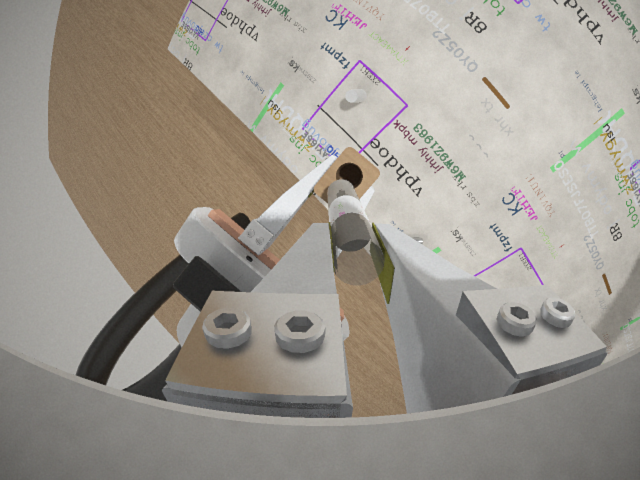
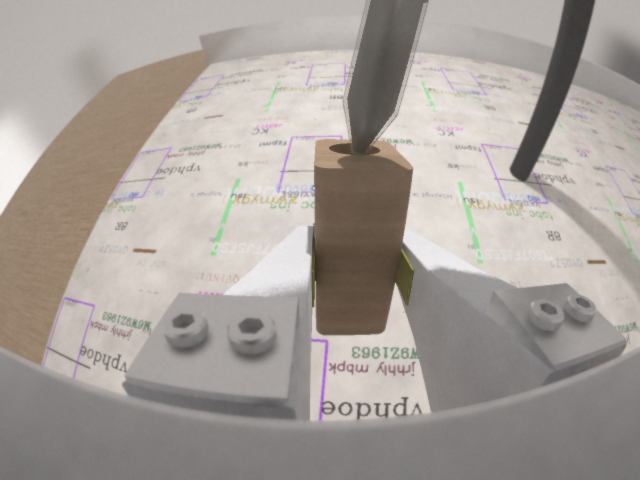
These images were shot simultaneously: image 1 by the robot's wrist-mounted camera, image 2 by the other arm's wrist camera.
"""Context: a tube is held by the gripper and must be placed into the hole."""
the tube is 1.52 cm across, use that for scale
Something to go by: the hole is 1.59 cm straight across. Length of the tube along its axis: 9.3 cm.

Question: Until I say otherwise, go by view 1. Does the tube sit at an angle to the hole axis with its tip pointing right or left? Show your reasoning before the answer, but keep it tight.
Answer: Tip at (339, 187)
50 mm back along its center line: (346, 214)
If it were straight, that would be at (333, 194)
The difference has a component of 13.2 px right
At about 2.37 px/mm, that's 13.2 / 2.37 = 5.6 mm
Its back end leans asin(5.6 / 50) = 6° that way, so its tip points left
=> left
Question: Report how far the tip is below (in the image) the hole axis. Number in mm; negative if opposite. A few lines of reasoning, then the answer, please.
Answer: Tip at (339, 187), hole at (349, 176)
Gap along the axis ≈ 0.5 mm
Pushed straight in, it lands at (339, 187)
Its miss has a component of 11.4 px down in the image
Scale that way ≈ 1.69 px/mm
Offset = 11.4 / 1.69 = 6.7 mm
=> 6.7
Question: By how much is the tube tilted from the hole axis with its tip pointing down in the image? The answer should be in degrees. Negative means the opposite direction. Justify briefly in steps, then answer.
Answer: Tip at (339, 187)
50 mm back along its center line: (346, 214)
If it were straight, that would be at (333, 194)
The difference has a component of 20.6 px down in the image
At about 2.35 px/mm, that's 20.6 / 2.35 = 8.8 mm
Its back end leans asin(8.8 / 50) = 10° that way, so its tip points up in the image
=> -10
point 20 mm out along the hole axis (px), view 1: (348, 176)
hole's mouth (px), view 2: (354, 148)
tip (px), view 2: (357, 154)
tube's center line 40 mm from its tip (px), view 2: (393, 15)
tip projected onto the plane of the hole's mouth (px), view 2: (357, 155)
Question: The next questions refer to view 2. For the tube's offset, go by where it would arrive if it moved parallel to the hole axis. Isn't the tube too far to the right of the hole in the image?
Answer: Yes
